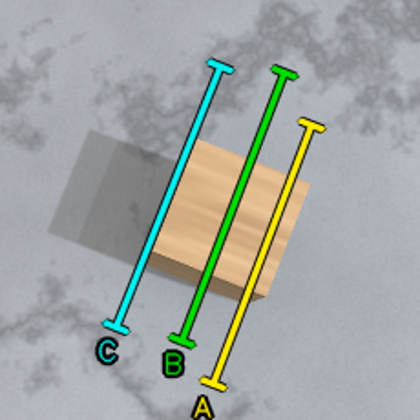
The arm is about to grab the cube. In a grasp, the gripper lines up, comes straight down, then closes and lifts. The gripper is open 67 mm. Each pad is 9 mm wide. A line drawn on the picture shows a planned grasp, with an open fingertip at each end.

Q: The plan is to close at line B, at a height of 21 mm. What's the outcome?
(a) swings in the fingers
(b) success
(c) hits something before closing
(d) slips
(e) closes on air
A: b
